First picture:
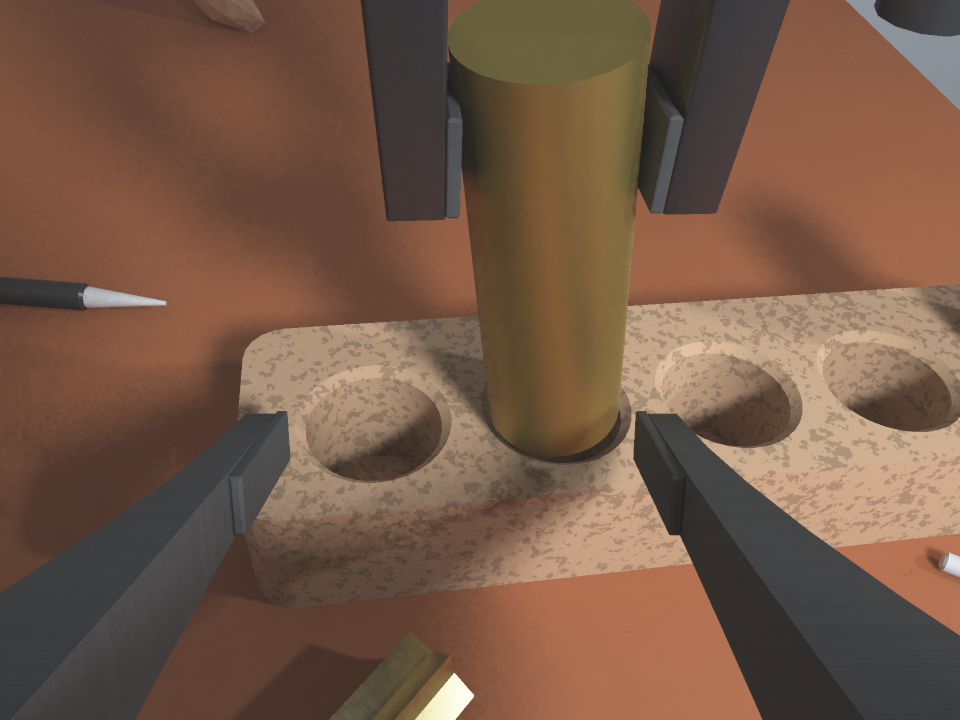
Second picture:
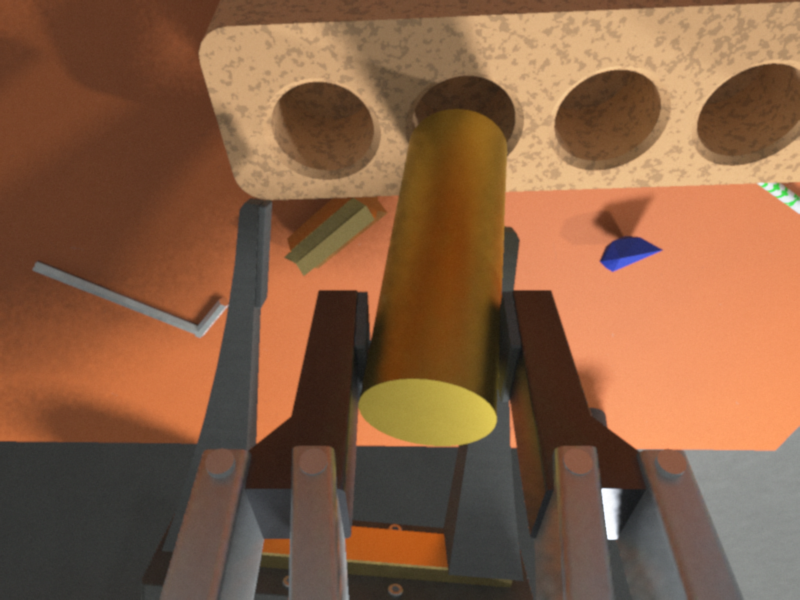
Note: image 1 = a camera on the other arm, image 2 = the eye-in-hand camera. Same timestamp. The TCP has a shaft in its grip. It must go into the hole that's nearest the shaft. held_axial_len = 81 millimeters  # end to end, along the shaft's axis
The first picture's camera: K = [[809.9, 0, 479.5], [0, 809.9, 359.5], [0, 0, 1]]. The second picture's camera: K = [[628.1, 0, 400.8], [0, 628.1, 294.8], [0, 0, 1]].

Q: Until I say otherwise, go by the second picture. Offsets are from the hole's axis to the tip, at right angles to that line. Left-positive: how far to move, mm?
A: -2.6 mm
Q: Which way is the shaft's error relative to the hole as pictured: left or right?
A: Left
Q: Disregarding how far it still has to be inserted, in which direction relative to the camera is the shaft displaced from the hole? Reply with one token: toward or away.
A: away
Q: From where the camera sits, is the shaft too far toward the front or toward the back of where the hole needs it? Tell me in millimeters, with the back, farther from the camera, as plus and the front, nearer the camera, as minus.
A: +3.7 mm
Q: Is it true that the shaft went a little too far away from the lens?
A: Yes
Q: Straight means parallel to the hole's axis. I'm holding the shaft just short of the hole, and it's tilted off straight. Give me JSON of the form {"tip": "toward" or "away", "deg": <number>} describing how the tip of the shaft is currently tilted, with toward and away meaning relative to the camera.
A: {"tip": "toward", "deg": 3}
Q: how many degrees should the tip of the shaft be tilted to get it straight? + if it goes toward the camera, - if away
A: -3°
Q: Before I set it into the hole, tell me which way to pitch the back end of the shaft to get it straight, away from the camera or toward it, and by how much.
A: Toward the camera by 3°
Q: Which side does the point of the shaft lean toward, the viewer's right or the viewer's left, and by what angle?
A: The viewer's right, 8°
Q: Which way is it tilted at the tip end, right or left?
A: right
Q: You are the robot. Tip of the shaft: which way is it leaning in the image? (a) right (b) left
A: a
